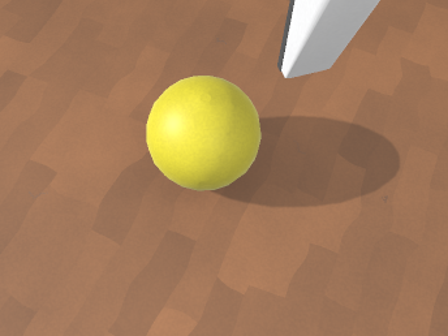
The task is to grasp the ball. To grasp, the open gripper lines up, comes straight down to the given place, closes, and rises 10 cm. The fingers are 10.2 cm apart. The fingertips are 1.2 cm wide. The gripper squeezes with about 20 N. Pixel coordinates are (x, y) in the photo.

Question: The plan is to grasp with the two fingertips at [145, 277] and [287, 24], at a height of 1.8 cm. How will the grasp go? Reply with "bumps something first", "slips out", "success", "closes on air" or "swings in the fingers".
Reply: success
